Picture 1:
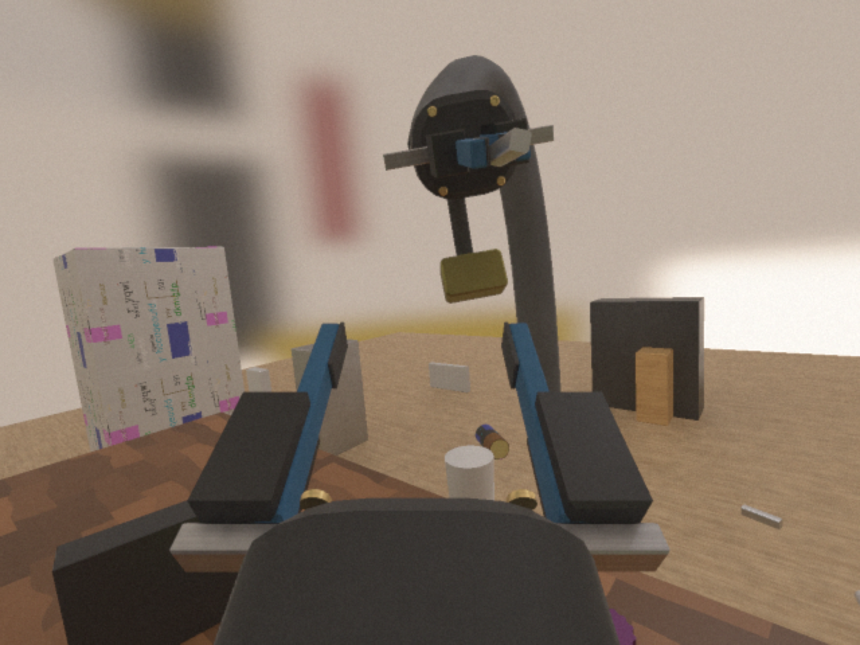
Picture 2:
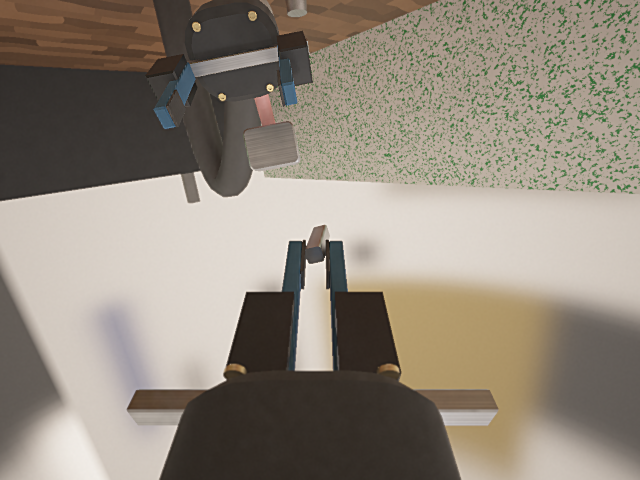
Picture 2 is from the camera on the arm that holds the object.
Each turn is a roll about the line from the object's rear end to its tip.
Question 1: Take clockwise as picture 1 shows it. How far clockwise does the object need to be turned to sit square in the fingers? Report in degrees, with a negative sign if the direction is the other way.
-18
